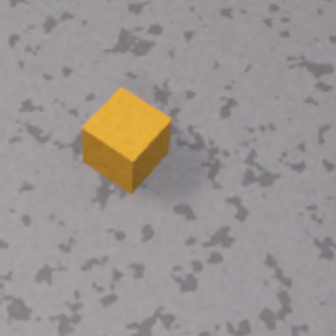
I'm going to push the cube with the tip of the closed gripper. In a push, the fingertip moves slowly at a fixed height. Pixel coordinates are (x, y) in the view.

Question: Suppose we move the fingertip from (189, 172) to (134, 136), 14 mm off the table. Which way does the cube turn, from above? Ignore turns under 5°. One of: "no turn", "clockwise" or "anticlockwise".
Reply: anticlockwise
